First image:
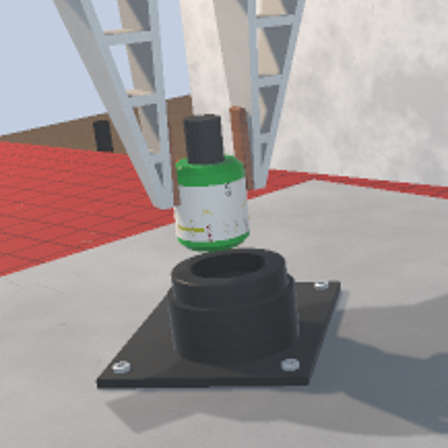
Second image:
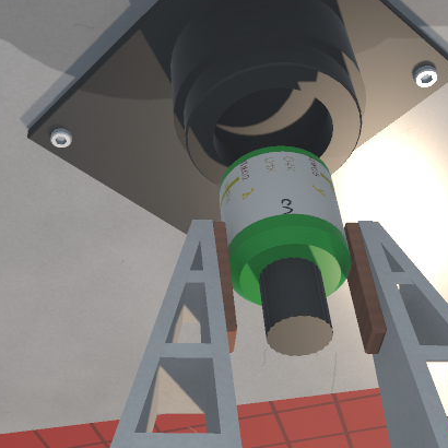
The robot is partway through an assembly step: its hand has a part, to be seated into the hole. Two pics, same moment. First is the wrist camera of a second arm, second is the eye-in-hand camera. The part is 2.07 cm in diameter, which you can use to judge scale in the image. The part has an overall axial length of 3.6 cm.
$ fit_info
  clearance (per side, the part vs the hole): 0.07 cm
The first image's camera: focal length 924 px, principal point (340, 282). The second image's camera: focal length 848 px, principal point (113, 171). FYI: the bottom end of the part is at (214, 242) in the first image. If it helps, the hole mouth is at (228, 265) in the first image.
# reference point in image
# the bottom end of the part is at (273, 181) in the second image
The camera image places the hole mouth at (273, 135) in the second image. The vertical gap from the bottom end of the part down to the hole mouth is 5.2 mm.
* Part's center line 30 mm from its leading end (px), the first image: (203, 139)
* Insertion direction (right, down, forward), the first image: [0.07, 0.94, 0.33]
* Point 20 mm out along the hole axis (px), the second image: (287, 211)
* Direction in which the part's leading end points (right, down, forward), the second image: [0.03, -0.67, 0.74]
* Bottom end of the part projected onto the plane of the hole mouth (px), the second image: (270, 162)
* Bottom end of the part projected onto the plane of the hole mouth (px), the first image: (216, 260)

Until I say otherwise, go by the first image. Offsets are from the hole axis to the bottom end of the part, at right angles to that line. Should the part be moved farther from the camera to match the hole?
No

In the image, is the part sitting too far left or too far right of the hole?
Left

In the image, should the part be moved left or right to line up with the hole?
Right

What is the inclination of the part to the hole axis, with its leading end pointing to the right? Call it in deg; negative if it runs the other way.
-1.1

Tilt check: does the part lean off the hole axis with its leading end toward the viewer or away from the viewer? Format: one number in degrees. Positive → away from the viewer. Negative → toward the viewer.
0.5
